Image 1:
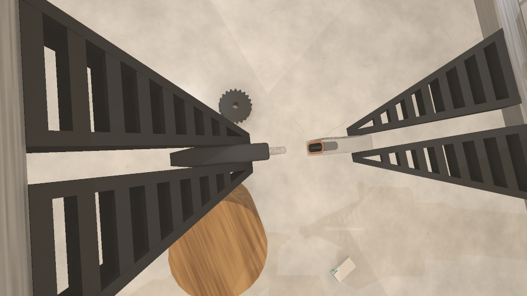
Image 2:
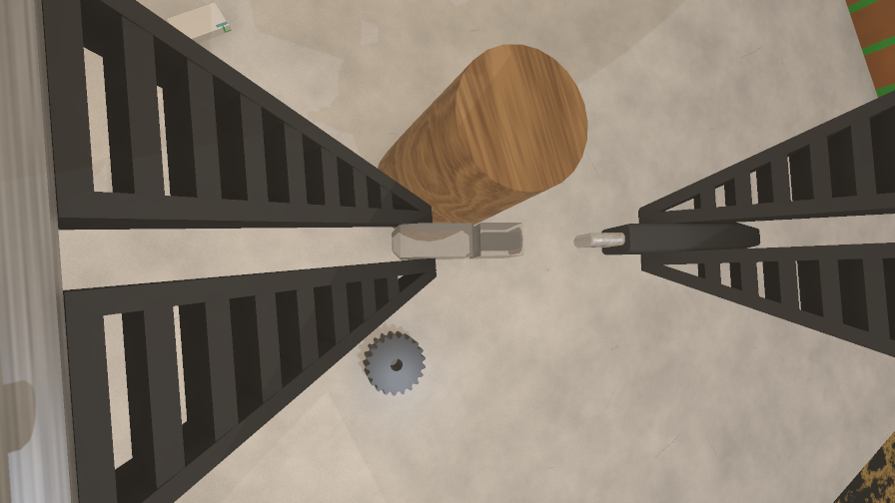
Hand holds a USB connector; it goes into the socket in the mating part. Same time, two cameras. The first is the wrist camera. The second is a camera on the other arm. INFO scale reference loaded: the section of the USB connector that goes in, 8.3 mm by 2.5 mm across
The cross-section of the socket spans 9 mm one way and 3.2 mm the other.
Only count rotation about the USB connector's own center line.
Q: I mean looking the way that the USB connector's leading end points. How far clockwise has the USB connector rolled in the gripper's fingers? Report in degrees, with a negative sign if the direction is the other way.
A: 0
